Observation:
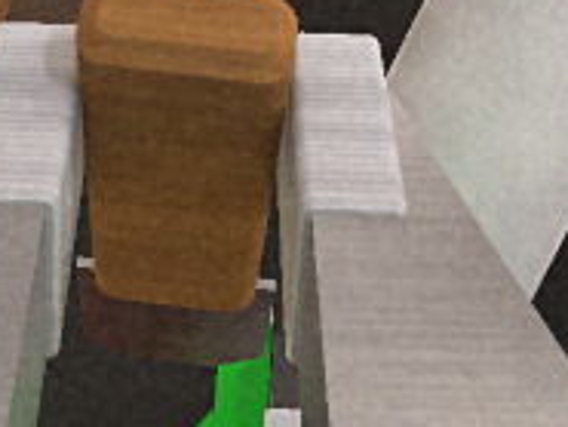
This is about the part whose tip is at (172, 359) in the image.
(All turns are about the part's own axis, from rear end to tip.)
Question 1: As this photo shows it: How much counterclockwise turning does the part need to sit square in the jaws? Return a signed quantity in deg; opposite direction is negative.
5.2
